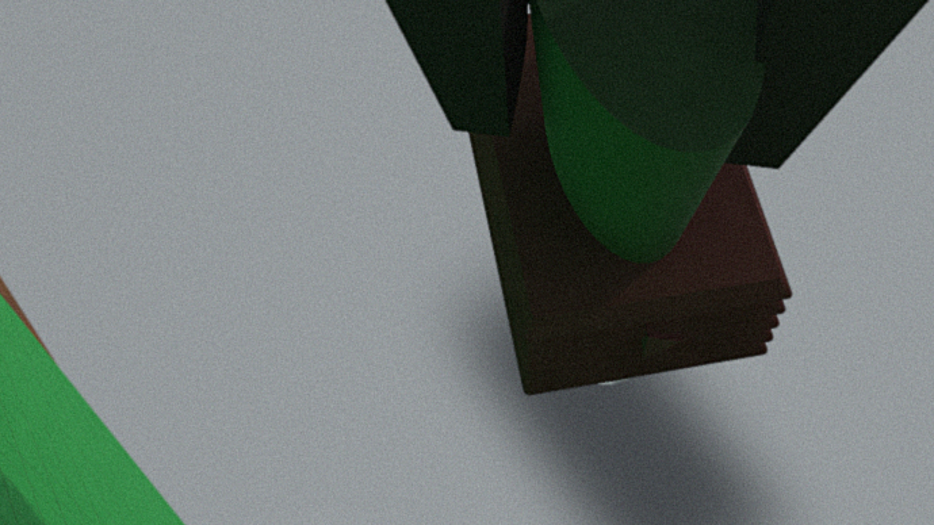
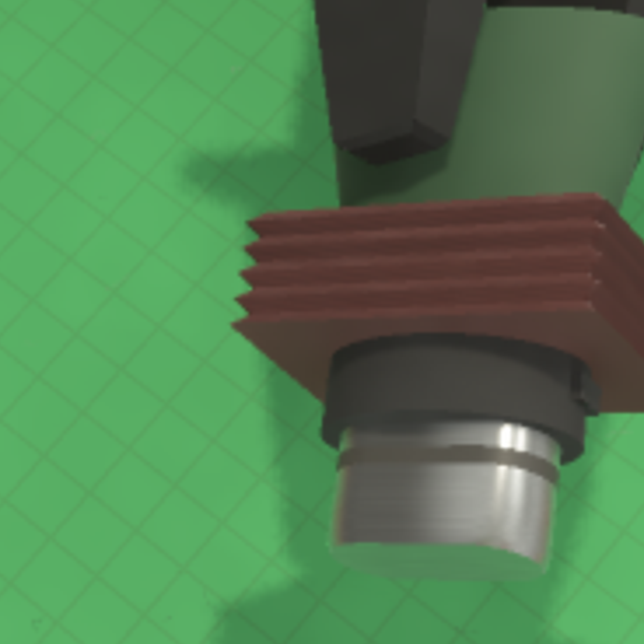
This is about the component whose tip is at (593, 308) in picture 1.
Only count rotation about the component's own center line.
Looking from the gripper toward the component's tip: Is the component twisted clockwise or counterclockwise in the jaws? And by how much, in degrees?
19 degrees counterclockwise
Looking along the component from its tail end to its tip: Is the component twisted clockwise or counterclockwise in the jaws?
Counterclockwise
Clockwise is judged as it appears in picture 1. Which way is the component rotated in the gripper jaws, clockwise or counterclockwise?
Counterclockwise
